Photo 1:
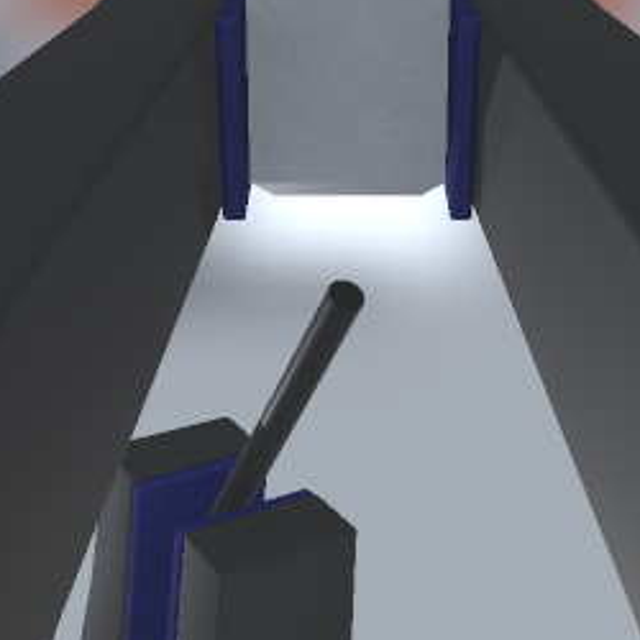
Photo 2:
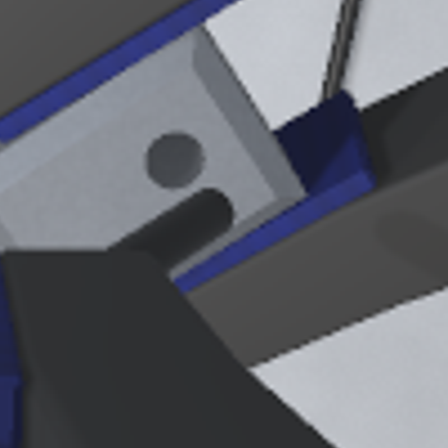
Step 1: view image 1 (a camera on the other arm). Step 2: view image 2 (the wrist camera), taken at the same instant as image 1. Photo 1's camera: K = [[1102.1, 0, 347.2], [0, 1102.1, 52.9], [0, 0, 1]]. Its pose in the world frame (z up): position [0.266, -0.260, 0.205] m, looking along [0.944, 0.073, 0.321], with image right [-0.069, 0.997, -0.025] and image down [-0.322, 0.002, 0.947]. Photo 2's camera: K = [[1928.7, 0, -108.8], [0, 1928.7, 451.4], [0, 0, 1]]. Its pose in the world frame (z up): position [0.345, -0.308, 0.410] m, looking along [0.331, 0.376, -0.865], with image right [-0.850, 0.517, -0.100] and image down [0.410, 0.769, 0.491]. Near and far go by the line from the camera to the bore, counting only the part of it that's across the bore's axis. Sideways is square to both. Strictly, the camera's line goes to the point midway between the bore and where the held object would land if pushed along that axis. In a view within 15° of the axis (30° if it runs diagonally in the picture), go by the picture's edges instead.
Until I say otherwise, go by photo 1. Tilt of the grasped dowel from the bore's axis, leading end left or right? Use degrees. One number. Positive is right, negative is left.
+19
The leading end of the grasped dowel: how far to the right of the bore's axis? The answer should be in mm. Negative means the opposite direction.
+0.7
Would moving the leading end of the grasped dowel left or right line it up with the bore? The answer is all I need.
Left
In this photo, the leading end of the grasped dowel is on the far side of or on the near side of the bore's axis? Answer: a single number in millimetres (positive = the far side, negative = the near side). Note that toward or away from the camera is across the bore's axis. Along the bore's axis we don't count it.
-1.0
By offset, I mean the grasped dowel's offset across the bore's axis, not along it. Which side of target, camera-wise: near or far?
Near.
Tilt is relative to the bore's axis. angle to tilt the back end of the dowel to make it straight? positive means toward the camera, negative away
+26°
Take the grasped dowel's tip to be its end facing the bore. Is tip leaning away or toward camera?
toward
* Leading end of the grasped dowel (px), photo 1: (346,295)
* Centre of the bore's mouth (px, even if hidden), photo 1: (339,177)
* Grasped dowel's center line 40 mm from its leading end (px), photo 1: (240,488)
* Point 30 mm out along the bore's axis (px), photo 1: (339,439)
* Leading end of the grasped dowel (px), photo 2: (210,212)
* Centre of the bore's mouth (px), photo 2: (174,160)
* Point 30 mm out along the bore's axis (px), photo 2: (227,298)
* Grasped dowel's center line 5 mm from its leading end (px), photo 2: (184,229)
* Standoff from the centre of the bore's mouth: 12.6 mm
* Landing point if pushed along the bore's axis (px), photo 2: (189,161)
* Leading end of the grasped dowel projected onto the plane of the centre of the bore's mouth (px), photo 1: (346,181)
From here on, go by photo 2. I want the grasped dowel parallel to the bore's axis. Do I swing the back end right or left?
Right
